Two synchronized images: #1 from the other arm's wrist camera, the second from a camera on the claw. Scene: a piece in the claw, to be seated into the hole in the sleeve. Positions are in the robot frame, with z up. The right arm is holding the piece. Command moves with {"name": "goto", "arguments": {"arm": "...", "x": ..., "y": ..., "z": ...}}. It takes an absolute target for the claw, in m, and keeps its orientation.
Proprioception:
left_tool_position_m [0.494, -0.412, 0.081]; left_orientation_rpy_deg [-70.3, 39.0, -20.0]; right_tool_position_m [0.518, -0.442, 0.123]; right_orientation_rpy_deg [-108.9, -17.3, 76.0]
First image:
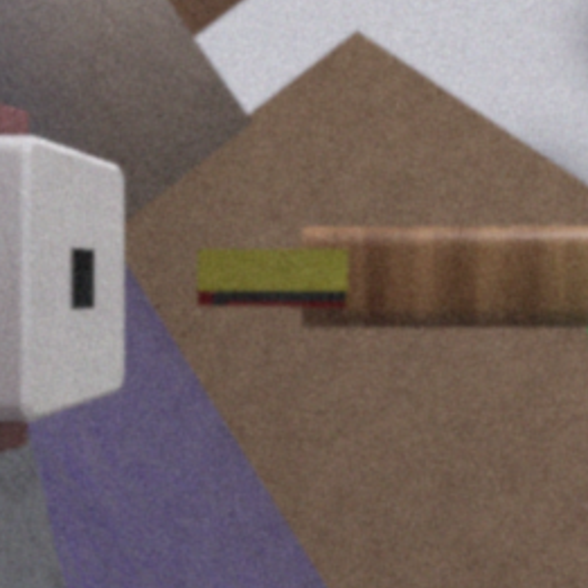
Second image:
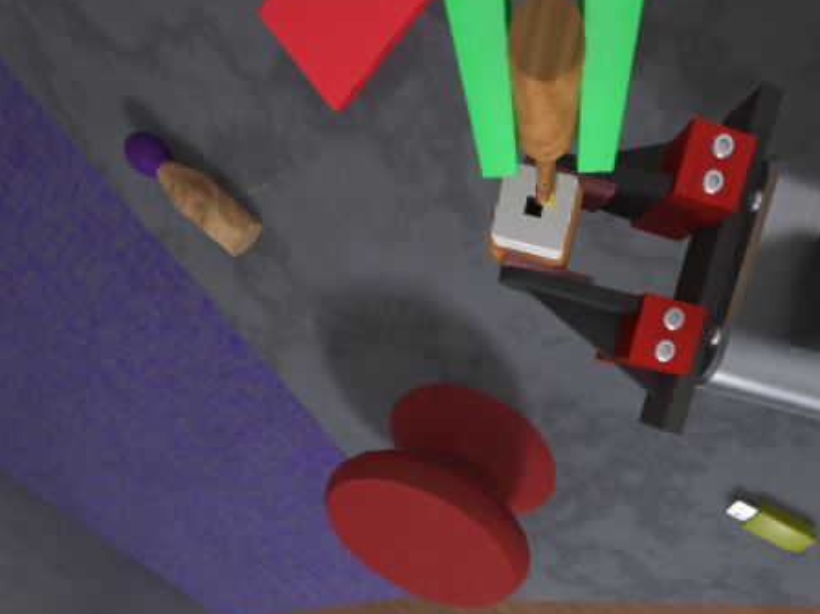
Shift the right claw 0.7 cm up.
{"name": "goto", "arguments": {"arm": "right", "x": 0.518, "y": -0.442, "z": 0.130}}
